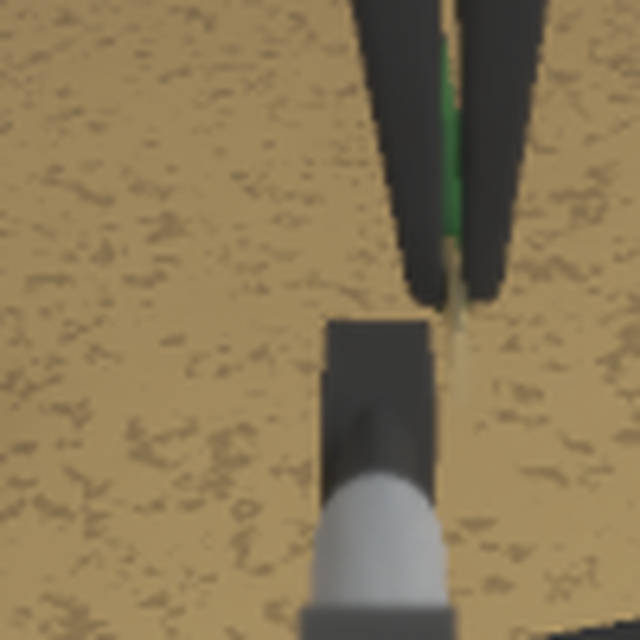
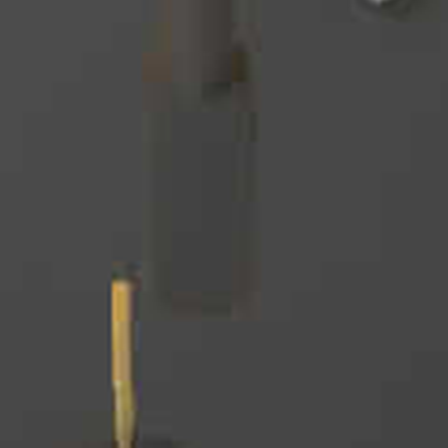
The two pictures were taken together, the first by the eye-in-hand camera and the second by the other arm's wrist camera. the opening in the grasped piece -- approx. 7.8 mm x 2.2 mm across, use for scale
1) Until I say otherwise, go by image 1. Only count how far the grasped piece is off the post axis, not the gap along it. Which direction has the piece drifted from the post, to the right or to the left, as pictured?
It has drifted to the left.

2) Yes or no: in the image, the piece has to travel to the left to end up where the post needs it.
No

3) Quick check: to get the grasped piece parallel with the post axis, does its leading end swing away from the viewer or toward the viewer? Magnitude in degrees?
toward, 1°

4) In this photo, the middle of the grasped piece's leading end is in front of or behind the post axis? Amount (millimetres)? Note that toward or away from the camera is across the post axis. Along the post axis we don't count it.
behind, 1.9 mm

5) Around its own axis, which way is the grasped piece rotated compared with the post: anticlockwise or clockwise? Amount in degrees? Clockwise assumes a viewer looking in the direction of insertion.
clockwise, 2°

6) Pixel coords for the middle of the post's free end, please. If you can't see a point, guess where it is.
[460, 369]

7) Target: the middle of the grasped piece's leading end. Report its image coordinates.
[378, 398]

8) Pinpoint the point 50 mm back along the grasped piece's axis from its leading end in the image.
[378, 632]

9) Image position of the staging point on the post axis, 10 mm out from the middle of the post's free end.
[464, 408]

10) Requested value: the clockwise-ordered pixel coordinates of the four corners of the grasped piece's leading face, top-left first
[324, 318], [431, 318], [430, 477], [325, 476]

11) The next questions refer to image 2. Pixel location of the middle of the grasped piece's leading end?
[197, 272]

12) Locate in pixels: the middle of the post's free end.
[120, 299]

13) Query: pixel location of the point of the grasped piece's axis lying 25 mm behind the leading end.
[195, 30]

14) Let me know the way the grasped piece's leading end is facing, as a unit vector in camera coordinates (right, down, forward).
[0.03, 0.90, 0.43]

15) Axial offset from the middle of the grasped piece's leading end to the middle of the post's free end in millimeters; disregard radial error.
1.6 mm

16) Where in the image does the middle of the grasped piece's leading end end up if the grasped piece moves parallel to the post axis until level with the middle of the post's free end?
[198, 286]

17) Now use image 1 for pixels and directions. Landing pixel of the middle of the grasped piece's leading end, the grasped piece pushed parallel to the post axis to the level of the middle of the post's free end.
[378, 392]
